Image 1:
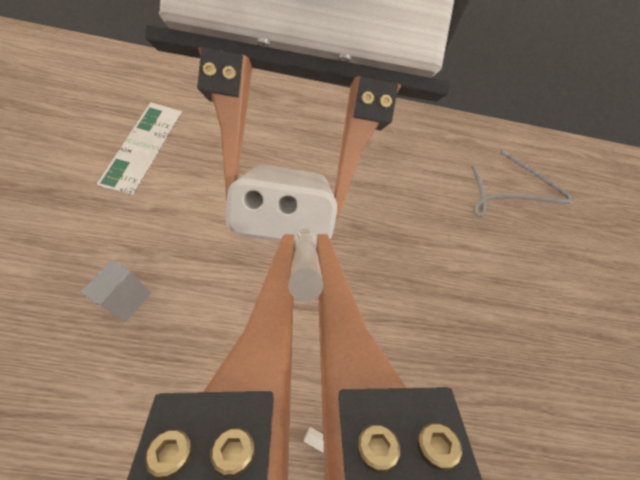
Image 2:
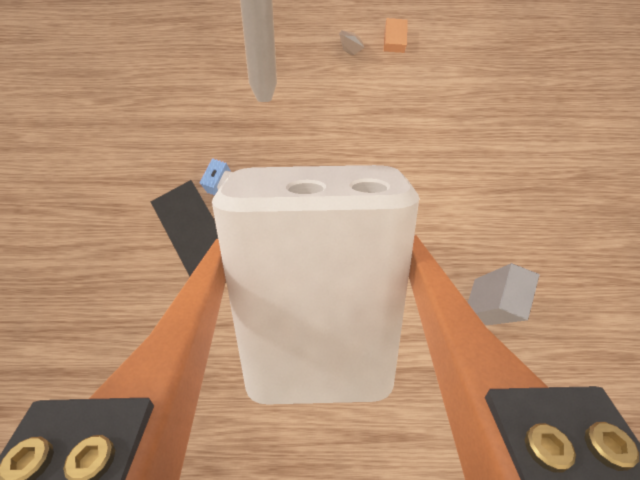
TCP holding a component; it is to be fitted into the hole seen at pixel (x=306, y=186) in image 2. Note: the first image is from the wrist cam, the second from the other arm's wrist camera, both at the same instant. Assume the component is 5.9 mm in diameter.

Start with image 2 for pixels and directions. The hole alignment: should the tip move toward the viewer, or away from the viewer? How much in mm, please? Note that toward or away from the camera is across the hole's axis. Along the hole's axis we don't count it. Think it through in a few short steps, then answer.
Image 2: tip at (264, 99), hole at (306, 186)
Image 1: tip at (305, 235), hole at (287, 205)
Let g be the gap along the axis, d the offset away from image 2's camera, and s the offset to the right in image 2
s ≈ -7.8 mm
In image 2 it looks 18.6 mm out along the axis: 0.94 g + 0.35 d + 0.02 s = 18.6
In image 1 it looks 9.2 mm out along the axis: 0.21 g + 0.96 d + 0.16 s = 9.2
Solving: g = 17.3 mm, d = 7.1 mm
Answer: toward, 7.1 mm
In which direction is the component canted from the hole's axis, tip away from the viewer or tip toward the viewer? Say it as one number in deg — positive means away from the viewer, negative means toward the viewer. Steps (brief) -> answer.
If it were straight, the component would be seen about 83° from end-on
It's seen about 73° from end-on
Its rear end leans 83 - 73 = 10° toward the viewer, so its tip points away from the viewer
Answer: 10
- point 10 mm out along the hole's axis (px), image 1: (286, 210)
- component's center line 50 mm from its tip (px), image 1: (305, 261)
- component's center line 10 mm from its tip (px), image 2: (260, 47)
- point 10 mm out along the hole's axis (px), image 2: (304, 141)
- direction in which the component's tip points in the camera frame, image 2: [-0.02, 0.78, 0.63]
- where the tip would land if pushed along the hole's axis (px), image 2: (271, 177)
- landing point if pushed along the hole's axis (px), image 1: (305, 223)
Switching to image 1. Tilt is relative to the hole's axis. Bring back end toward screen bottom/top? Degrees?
Toward screen bottom, 10°
